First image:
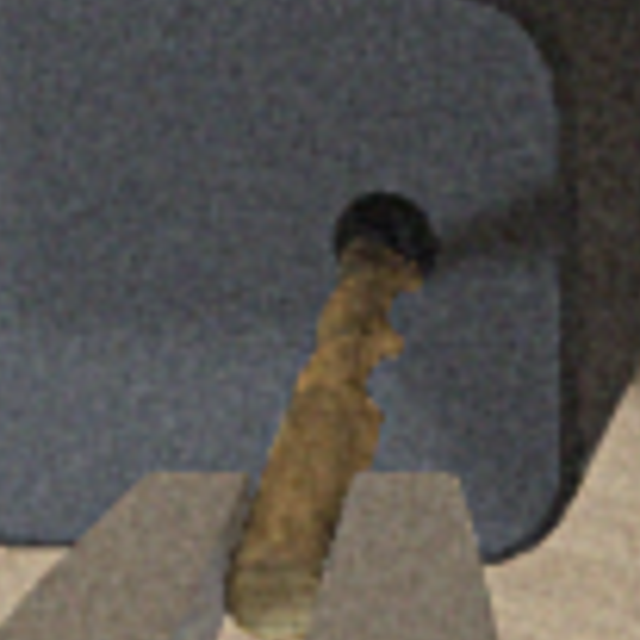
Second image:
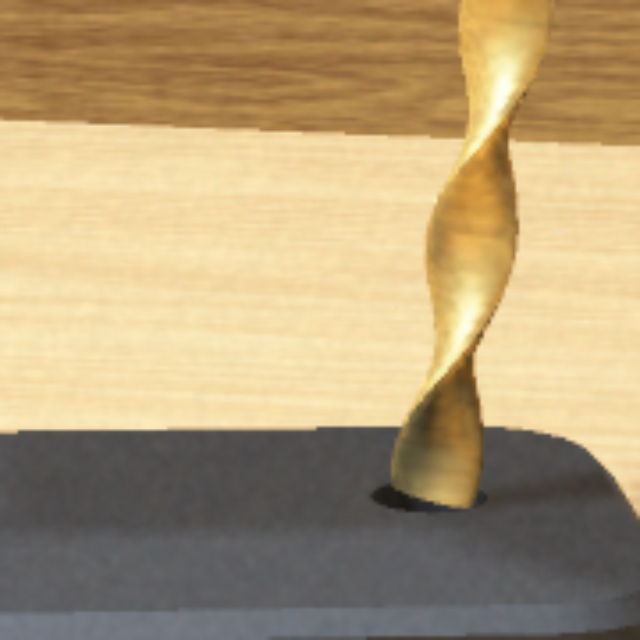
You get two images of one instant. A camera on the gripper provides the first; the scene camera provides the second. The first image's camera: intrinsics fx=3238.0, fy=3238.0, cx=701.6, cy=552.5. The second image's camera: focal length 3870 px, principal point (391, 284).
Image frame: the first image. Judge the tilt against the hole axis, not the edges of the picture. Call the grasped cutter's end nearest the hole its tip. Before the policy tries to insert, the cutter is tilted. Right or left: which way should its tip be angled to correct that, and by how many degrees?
Right, 7.3 degrees
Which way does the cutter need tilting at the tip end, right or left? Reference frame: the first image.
Right
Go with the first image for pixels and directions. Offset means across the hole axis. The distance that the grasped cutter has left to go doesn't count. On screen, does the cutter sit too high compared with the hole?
No
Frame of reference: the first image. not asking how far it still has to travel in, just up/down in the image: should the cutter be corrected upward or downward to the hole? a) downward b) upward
b
